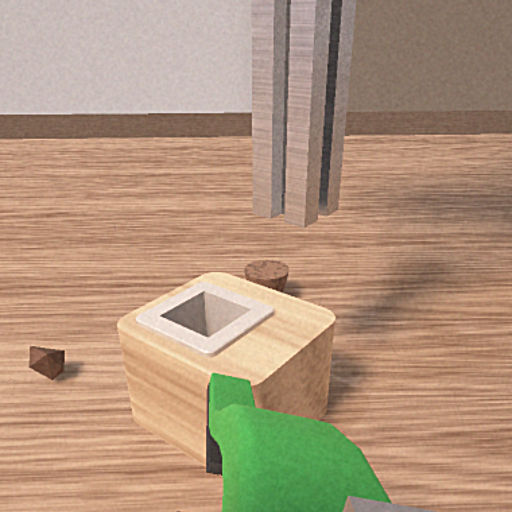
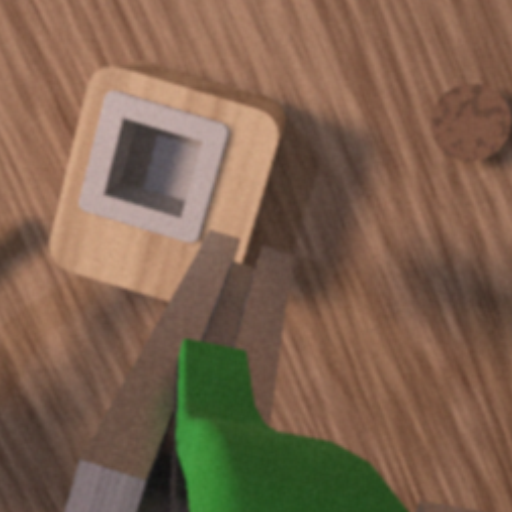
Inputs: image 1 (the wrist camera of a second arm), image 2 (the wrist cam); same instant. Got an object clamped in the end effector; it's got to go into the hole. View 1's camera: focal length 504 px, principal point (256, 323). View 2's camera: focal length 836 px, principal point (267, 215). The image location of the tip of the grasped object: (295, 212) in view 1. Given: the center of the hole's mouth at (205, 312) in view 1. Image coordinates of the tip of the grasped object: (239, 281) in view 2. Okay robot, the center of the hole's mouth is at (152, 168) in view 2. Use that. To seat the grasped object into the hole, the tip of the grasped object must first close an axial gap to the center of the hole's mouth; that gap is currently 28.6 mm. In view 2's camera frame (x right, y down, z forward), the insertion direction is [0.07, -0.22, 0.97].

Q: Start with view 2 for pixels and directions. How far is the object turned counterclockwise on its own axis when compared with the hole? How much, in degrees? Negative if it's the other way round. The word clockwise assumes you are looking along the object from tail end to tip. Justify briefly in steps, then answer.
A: Across its tip, its midline runs from (198, 268) to (280, 294)
Matched to the hole, that would run from (198, 269) to (280, 294)
So it's rolled about 1° clockwise
Answer: -1

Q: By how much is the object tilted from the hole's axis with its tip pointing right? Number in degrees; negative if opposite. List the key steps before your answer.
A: Tip at (239, 281)
50 mm back along its center line: (211, 365)
If it were straight, that would be at (211, 365)
The difference has a component of 0.0 px right
At about 5.68 px/mm, that's 0.0 / 5.68 = 0.0 mm
Its tail end leans asin(0.0 / 50) = 0° that way
Answer: 0

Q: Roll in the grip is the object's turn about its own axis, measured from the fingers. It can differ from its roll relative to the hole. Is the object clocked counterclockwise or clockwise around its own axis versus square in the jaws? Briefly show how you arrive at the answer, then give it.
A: Across its tip, its midline runs from (198, 268) to (280, 294)
Square in the fingers, that would run from (197, 270) to (280, 292)
So it's rolled about 3° clockwise
Answer: clockwise

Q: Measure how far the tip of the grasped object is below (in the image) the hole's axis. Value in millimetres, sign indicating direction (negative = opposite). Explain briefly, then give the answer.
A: Tip at (239, 281), hole at (152, 168)
Gap along the axis ≈ 28.6 mm
Pushed straight in, it lands at (249, 250)
Its miss has a component of 80.2 px down in the image
Scale that way ≈ 3.68 px/mm
Offset = 80.2 / 3.68 = 21.8 mm
Answer: +21.8

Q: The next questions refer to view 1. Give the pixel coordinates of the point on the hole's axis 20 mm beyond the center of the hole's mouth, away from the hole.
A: (202, 256)

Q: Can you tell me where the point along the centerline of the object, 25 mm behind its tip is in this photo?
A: (299, 131)

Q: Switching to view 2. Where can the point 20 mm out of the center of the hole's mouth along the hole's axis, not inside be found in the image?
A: (135, 182)

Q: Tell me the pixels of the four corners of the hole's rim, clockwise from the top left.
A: (123, 117), (202, 141), (180, 218), (103, 194)

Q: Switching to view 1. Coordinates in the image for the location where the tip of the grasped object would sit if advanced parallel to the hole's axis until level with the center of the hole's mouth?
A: (292, 289)

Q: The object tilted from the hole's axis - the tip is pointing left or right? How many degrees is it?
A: 0°
